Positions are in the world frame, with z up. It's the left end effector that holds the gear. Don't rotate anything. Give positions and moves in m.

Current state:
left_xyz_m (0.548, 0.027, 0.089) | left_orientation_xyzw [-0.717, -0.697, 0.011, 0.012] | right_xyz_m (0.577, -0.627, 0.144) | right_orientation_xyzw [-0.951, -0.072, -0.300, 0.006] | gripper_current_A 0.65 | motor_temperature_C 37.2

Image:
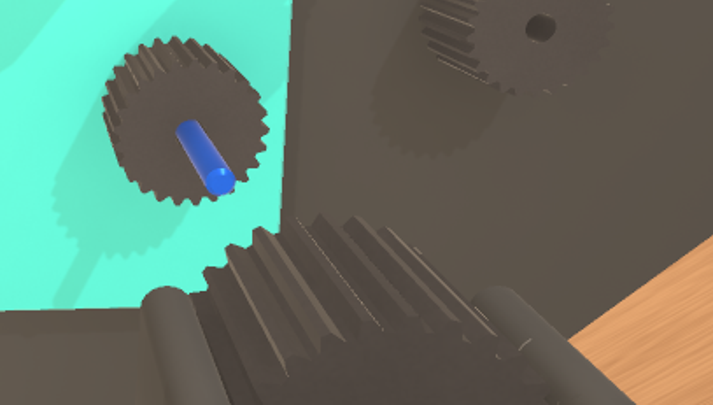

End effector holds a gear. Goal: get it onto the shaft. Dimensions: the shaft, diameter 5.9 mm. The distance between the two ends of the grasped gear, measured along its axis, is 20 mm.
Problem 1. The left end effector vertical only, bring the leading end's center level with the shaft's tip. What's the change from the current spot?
(0.000, 0.000, -0.041)
